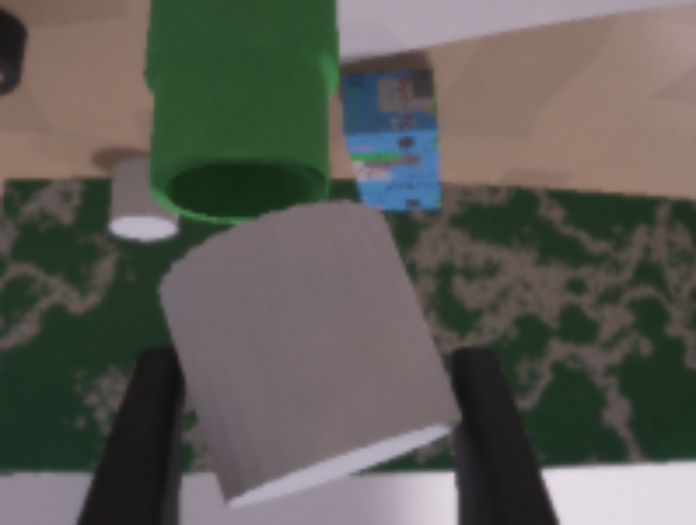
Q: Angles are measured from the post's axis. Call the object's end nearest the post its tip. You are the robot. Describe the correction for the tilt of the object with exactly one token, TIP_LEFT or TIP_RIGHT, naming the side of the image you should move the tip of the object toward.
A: TIP_RIGHT

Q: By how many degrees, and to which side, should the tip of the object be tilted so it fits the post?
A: 18° to the right

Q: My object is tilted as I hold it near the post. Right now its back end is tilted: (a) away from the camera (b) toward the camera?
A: b

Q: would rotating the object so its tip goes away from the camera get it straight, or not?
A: no

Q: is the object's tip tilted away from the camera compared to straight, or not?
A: yes

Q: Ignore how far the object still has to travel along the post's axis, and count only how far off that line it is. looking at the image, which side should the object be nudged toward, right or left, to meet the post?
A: left

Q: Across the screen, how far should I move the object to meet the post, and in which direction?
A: 5.2 mm to the left
